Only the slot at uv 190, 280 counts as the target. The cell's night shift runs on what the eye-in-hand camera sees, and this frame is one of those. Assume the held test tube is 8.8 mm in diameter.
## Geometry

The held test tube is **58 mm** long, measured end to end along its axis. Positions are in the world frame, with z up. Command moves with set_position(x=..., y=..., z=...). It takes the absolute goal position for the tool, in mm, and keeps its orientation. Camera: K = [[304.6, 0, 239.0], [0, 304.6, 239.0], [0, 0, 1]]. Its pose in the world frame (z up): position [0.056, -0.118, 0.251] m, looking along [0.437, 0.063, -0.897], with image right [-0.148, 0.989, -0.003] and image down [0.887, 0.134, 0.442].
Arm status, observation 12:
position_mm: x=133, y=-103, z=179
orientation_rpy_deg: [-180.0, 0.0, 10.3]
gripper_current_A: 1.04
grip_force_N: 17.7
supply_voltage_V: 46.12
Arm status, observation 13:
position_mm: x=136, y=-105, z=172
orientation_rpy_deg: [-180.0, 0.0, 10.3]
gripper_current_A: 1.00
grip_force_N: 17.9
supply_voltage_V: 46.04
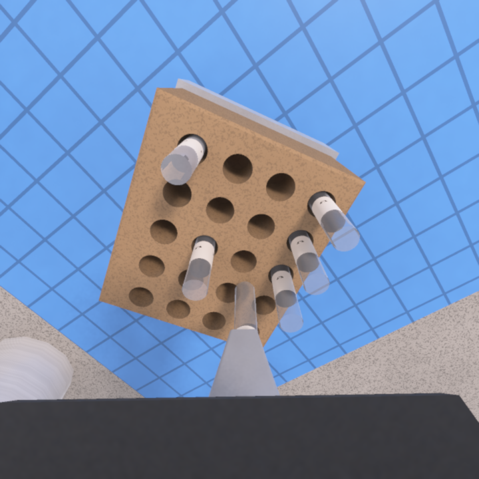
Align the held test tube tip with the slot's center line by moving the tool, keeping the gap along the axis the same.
set_position(x=138, y=-130, z=172)

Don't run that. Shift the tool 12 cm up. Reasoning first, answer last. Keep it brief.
Now at x=136, y=-105, z=172
Move by x=0, y=0, z=120
x: 136 + 0 = 136
y: -105 + 0 = -105
z: 172 + 120 = 292
Answer: set_position(x=136, y=-105, z=292)
